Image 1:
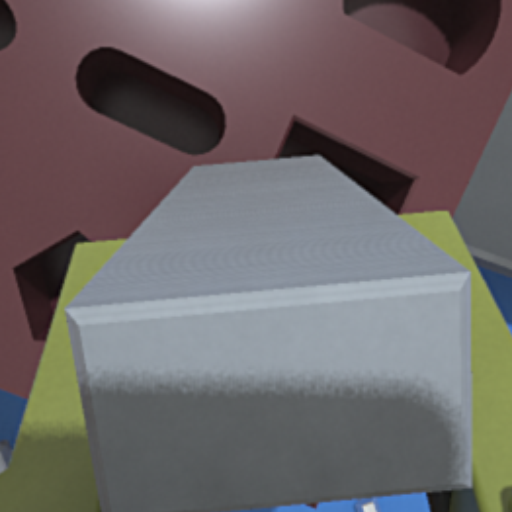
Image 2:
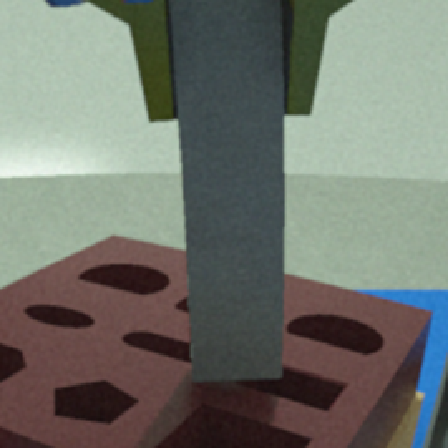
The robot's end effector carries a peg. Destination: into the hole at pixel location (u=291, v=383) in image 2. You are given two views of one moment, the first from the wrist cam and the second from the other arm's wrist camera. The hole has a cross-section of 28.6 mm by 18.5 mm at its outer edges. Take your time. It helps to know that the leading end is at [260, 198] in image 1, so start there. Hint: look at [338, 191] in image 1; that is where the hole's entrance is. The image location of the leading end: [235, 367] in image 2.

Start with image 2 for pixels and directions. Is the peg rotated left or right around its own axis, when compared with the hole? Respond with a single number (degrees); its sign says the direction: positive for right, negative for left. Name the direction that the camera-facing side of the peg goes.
30

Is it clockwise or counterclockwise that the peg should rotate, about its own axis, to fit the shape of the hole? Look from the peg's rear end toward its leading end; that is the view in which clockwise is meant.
Clockwise

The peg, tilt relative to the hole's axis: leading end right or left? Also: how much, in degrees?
5° right

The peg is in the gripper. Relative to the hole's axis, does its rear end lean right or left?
Left

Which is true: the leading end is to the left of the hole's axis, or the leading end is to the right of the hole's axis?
Left

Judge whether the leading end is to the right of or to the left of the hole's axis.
Left

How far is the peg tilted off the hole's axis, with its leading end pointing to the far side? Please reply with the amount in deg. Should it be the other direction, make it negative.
7

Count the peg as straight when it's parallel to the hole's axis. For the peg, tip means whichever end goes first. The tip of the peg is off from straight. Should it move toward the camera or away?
toward

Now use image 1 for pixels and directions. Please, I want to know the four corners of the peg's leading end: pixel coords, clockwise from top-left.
[199, 170], [314, 160], [319, 225], [206, 235]

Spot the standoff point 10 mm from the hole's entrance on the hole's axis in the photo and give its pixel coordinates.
[348, 190]

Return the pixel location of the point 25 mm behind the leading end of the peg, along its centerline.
[261, 214]

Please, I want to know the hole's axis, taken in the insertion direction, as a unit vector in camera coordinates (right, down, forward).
[-0.14, -0.20, 0.97]

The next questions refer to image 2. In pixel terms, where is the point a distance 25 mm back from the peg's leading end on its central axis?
[234, 290]

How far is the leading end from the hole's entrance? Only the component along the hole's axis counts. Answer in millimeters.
4.2 mm

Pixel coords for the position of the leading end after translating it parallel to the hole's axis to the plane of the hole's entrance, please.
[233, 380]

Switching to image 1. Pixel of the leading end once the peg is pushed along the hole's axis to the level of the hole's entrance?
[258, 198]

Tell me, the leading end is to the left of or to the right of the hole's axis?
Left

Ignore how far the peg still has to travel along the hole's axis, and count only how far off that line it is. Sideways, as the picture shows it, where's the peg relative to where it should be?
Too far left
